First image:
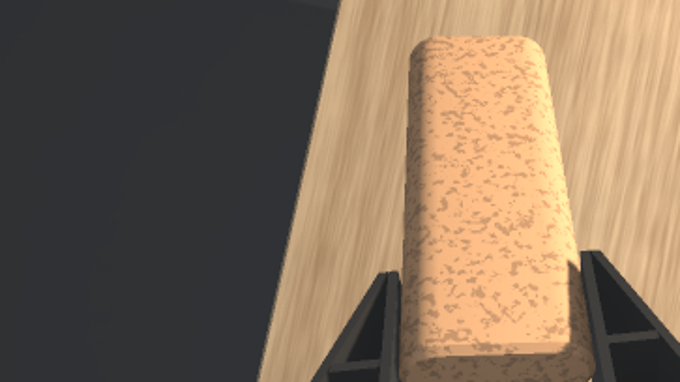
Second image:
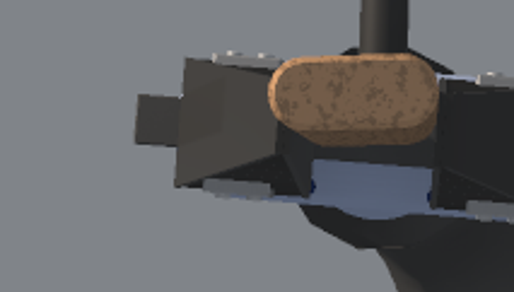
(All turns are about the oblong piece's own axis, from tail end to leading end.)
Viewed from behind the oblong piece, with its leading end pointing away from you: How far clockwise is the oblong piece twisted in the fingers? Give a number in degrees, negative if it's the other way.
6

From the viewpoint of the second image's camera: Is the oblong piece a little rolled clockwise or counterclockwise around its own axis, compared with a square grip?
counterclockwise

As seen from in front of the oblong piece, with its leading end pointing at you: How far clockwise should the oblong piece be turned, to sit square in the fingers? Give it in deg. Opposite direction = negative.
6
